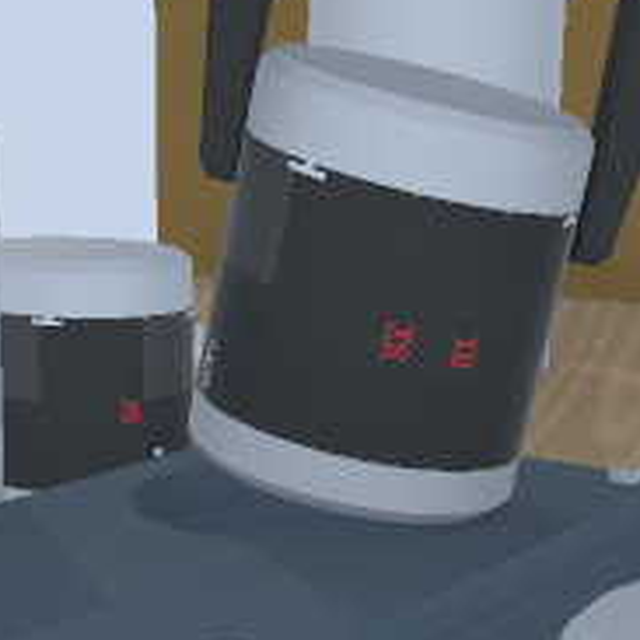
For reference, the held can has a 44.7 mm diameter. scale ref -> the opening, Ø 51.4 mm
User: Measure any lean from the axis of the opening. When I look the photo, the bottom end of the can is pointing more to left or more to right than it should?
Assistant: left
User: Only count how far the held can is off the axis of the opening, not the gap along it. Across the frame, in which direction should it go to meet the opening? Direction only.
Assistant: left
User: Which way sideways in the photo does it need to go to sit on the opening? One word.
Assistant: left
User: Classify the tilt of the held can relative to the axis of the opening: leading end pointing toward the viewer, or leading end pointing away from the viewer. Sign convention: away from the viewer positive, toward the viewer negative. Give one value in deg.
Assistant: 5
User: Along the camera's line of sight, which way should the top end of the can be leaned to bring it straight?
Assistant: Away from the camera
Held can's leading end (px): [350, 468]
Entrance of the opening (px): [322, 497]
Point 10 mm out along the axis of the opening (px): [323, 427]
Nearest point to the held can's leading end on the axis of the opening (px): [322, 467]
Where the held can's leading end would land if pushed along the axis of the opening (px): [349, 498]
